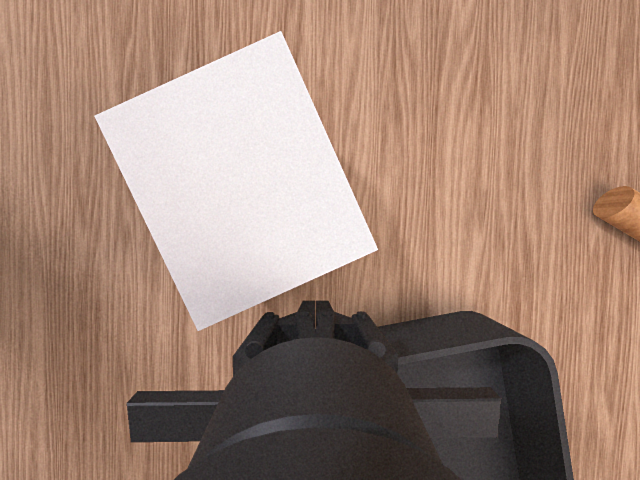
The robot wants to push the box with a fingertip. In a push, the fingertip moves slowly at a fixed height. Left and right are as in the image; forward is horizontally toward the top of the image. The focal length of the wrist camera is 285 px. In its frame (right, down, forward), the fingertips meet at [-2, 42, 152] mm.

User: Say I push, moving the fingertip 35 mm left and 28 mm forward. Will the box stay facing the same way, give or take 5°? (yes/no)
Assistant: no
